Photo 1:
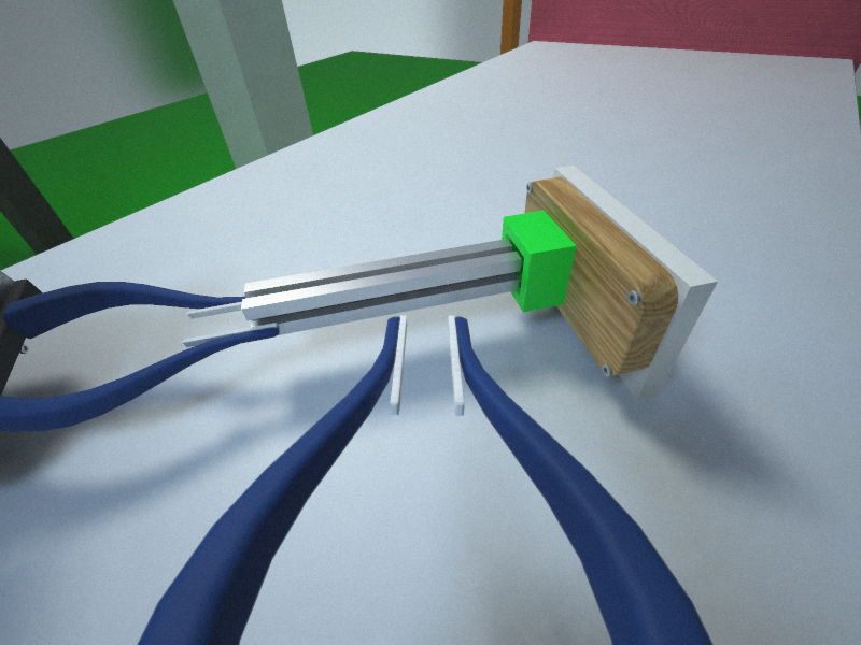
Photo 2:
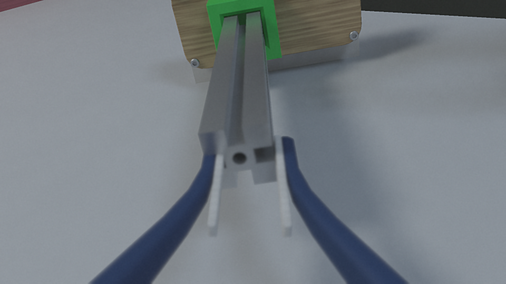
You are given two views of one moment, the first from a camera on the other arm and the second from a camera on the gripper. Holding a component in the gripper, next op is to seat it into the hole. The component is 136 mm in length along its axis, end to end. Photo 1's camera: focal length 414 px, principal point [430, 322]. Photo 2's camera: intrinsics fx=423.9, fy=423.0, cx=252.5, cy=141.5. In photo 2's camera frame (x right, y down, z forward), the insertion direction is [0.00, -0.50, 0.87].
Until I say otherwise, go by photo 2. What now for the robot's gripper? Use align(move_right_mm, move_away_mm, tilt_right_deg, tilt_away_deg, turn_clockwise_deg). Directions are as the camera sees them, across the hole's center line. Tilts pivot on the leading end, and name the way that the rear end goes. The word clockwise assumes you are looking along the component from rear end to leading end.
align(0.0, 0.1, 0, 0, 0)

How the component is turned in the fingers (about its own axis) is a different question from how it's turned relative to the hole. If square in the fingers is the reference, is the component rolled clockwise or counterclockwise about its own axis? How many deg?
10° counterclockwise
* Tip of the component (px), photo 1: [512, 264]
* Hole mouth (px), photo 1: [512, 264]
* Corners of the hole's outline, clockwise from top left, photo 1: [507, 237], [522, 258], [518, 291], [504, 269]
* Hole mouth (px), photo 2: [245, 32]
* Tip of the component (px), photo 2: [245, 32]
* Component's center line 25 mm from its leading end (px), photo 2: [244, 45]
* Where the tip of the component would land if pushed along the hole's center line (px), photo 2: [245, 32]
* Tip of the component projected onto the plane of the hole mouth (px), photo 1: [512, 264]

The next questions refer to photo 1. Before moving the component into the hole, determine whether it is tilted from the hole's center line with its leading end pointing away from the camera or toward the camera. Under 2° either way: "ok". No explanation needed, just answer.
ok
